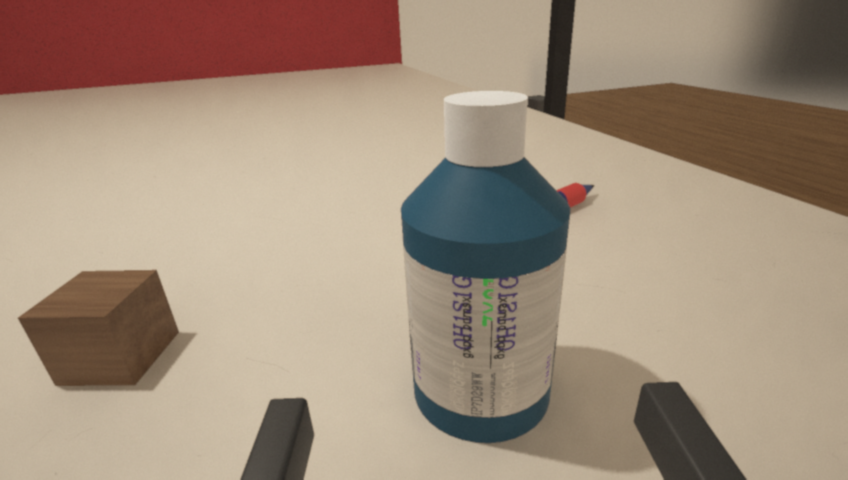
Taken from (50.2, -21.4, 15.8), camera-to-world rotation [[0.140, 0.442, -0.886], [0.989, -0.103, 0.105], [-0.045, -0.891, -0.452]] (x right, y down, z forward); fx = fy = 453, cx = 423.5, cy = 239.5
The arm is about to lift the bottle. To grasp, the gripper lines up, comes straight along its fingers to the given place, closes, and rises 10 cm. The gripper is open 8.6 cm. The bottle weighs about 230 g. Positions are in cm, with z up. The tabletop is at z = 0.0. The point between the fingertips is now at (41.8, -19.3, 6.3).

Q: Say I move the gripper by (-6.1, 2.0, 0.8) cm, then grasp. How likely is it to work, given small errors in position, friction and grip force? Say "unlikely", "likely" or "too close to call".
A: too close to call
